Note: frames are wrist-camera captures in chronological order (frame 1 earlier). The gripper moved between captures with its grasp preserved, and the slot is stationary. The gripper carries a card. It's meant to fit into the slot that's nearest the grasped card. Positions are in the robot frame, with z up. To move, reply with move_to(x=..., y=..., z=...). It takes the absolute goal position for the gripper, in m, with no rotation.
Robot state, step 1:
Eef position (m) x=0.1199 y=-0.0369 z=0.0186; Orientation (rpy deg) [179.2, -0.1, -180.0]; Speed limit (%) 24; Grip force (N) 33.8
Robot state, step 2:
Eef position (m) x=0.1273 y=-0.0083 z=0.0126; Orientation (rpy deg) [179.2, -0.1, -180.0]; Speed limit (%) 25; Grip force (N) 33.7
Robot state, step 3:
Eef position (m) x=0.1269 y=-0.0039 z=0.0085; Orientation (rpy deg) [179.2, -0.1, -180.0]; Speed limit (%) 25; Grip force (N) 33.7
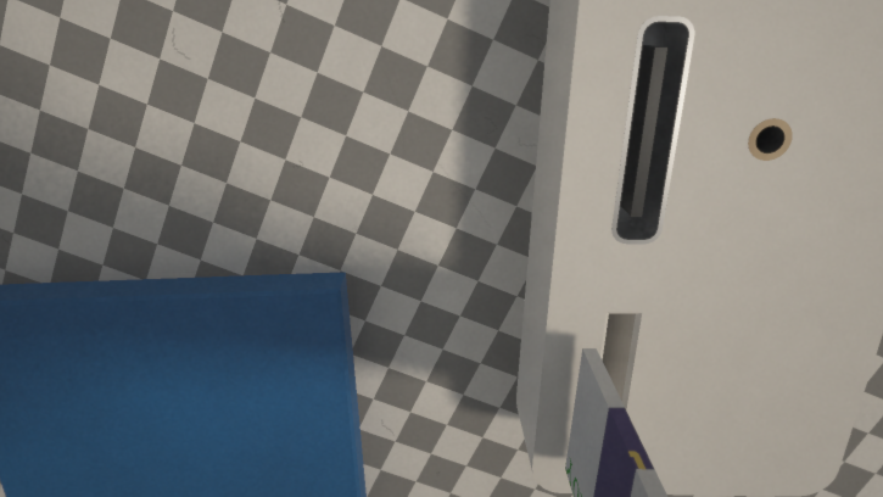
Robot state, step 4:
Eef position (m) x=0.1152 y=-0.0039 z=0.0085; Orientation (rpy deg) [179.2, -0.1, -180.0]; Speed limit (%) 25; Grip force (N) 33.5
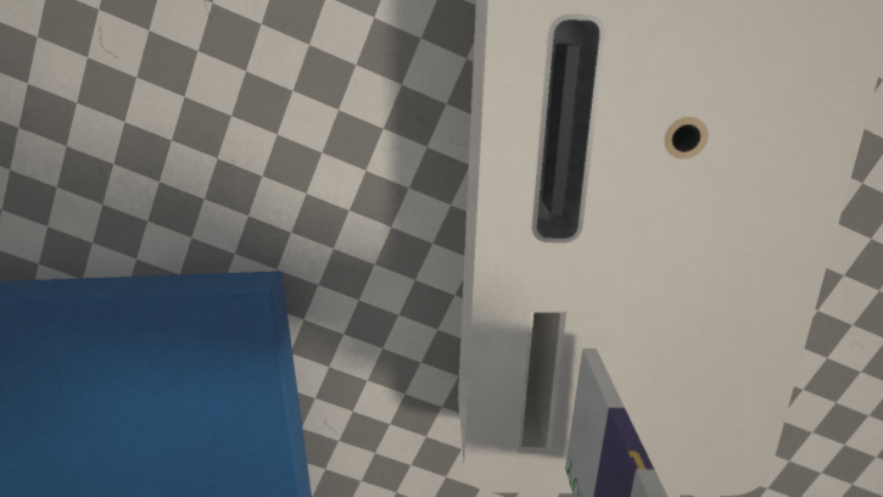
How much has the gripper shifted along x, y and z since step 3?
x=-0.0117 y=0.0000 z=0.0000
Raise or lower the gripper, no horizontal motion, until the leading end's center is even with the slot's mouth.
move_to(x=0.1152, y=-0.0039, z=0.0063)
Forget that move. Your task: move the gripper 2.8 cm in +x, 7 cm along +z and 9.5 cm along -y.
move_to(x=0.1432, y=-0.0989, z=0.0785)
